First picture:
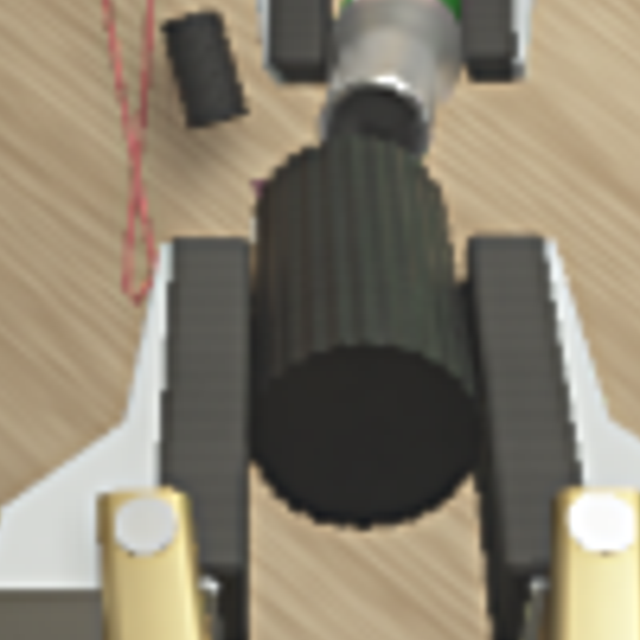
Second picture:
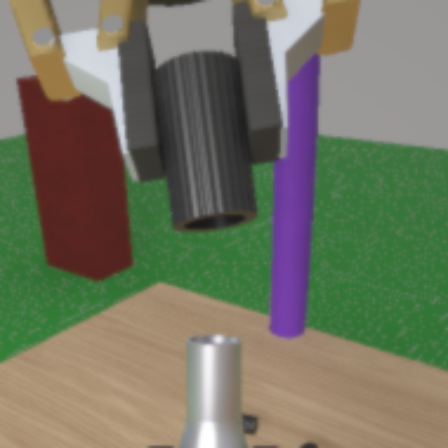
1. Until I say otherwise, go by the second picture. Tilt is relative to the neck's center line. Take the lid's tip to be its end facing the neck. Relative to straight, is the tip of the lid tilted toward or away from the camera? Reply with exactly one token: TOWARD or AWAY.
TOWARD

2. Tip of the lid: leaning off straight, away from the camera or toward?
Toward

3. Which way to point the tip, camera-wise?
Away from the camera.

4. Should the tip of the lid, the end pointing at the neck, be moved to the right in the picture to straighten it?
No

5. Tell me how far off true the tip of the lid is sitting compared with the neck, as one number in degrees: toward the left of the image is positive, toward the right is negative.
-8°
